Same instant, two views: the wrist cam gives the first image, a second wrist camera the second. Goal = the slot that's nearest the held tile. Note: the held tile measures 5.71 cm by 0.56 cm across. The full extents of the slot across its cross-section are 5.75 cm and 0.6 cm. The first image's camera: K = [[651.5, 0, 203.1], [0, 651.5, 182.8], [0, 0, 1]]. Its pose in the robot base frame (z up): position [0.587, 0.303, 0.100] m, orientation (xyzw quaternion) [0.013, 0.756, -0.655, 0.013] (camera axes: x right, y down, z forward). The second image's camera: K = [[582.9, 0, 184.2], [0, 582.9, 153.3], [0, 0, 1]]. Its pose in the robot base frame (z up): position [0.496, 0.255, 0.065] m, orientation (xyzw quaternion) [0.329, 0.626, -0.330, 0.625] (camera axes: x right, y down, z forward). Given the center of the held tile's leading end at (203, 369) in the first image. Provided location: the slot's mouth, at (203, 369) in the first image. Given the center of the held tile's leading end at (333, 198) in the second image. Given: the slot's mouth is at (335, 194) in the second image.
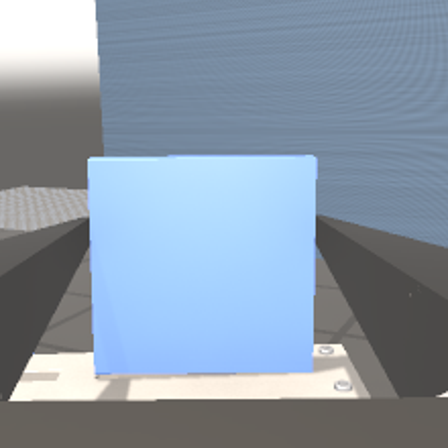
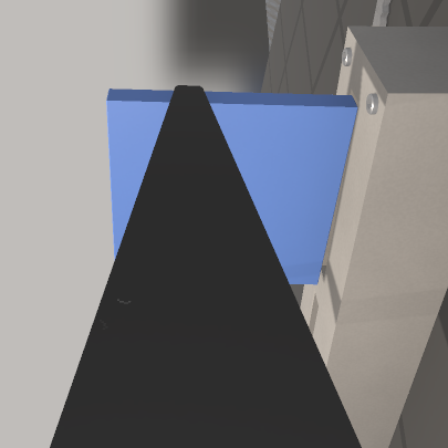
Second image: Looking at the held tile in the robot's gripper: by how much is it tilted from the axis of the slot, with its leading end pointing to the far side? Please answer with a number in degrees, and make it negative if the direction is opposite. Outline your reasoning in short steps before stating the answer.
If it were straight, the held tile would be seen about 76° from end-on
It's seen about 75° from end-on
Its rear end leans 76 - 75 = 1° to the near side, so its leading end points to the far side
Final answer: 1

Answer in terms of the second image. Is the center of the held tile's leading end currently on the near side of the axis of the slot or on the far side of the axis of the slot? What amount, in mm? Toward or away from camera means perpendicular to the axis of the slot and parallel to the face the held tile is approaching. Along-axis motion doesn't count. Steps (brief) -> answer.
The second image: leading end at (333, 198), slot at (335, 194)
The first image: leading end at (203, 369), slot at (203, 369)
Let g be the gap along the axis, d the offset away from the second image's camera, and s the offset downward in the second image
s ≈ 1.1 mm
In the second image it looks 0.6 mm out along the axis: 0.97 g + 0.25 d = 0.6
In the first image it looks 0.0 mm across the axis (right is positive): -0.61 d - 0.79 s = 0.0
Solving: g = 1.0 mm, d = -1.4 mm
Final answer: near side, 1.4 mm

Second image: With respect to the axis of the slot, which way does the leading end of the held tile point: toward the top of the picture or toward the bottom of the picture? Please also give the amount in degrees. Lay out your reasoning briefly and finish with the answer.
Leading end at (333, 198)
50 mm back along its center line: (138, 194)
If it were straight, that would be at (138, 198)
The difference has a component of 4.4 px toward the top of the picture
At about 3.93 px/mm, that's 4.4 / 3.93 = 1.1 mm
Its rear end leans asin(1.1 / 50) = 1° that way, so its leading end points toward the bottom of the picture
Final answer: down, 1°

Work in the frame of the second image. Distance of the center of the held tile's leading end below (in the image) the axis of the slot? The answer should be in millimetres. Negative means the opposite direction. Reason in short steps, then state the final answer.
Leading end at (333, 198), slot at (335, 194)
Gap along the axis ≈ 1.0 mm
Pushed straight in, it lands at (337, 198)
Its miss has a component of 4.3 px toward the bottom of the picture
Scale that way ≈ 3.89 px/mm
Offset = 4.3 / 3.89 = 1.1 mm
Final answer: 1.1

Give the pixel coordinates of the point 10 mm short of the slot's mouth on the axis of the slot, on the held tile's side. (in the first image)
(202, 334)

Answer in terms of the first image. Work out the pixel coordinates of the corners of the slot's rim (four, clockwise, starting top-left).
(98, 368), (308, 361), (312, 370), (94, 378)

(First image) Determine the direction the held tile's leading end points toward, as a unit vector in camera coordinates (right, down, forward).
[0.01, 0.99, 0.14]

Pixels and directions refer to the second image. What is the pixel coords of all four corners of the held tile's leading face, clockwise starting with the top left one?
(352, 95), (358, 107), (317, 284), (314, 270)

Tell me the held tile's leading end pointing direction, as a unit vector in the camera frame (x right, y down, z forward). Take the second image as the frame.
[1.00, 0.03, 0.02]

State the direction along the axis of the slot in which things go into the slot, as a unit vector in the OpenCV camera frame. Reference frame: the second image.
[1.00, 0.00, 0.00]

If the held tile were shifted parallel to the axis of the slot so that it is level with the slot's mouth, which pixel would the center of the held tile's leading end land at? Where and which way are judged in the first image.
(203, 372)
